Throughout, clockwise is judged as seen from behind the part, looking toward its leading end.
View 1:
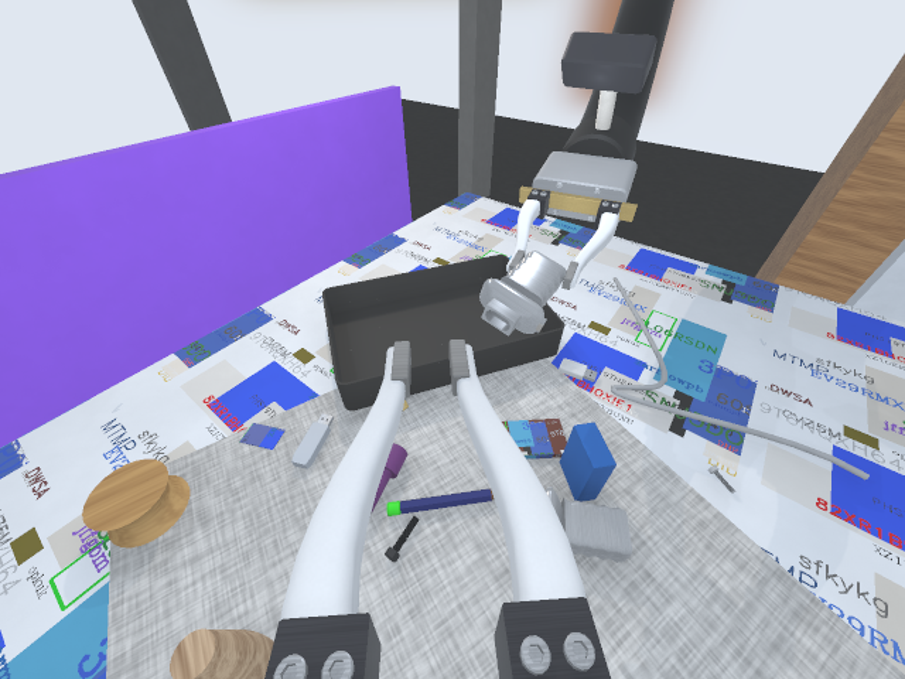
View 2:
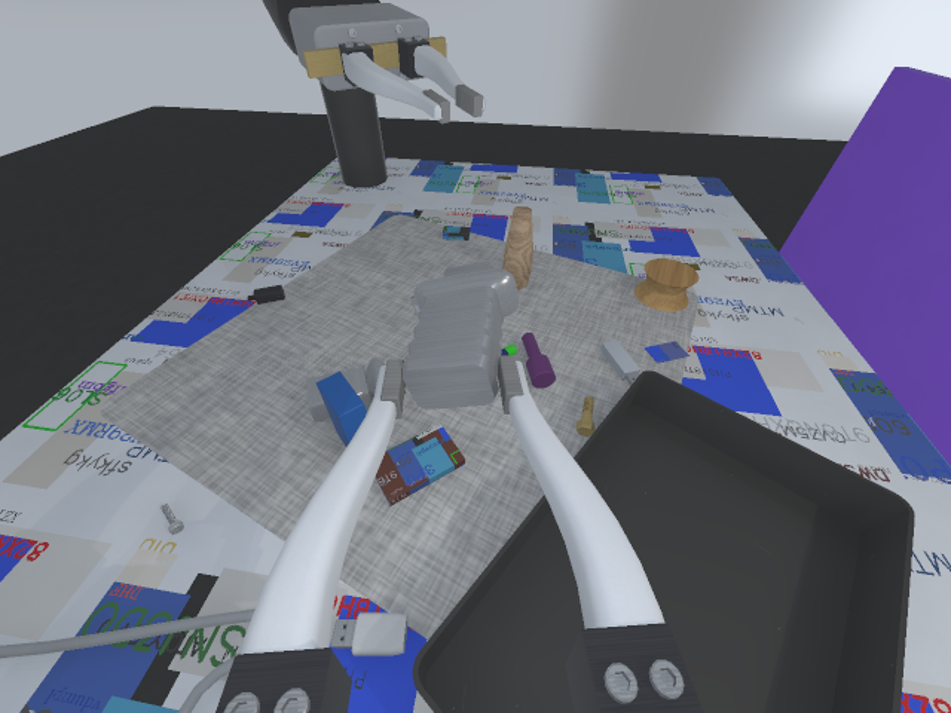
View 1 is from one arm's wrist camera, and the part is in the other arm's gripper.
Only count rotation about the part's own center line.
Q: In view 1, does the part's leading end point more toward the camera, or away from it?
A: toward
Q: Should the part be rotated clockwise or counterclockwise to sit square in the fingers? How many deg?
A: clockwise, 15 deg
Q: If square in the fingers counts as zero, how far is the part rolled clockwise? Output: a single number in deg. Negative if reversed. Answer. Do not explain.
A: -15
